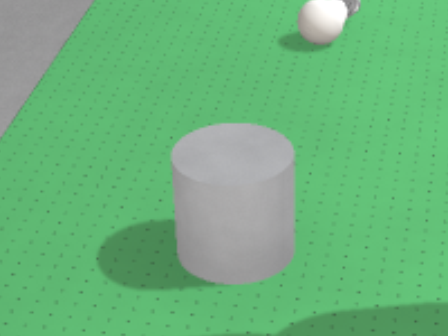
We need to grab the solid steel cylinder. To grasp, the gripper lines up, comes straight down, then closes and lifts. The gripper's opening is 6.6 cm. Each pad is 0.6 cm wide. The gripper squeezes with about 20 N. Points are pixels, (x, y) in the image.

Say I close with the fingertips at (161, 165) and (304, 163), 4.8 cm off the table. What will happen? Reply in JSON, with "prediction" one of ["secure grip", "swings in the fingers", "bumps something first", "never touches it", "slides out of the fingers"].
{"prediction": "secure grip"}
